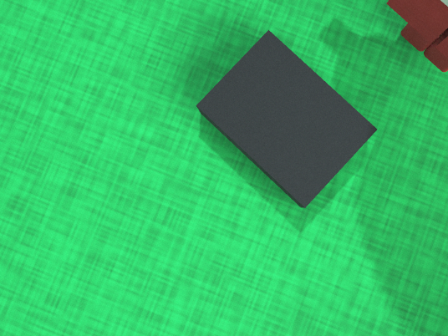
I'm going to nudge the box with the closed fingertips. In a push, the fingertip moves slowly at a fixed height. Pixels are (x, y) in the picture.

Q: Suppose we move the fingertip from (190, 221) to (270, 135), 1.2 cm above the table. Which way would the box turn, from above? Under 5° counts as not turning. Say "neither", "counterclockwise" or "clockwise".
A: neither
